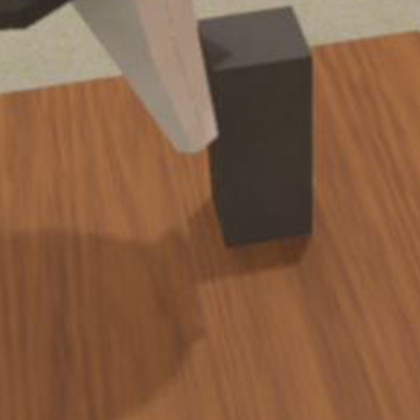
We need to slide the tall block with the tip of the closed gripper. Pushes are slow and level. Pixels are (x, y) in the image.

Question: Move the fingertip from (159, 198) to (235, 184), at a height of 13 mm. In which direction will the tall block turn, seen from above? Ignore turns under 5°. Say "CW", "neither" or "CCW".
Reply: CW
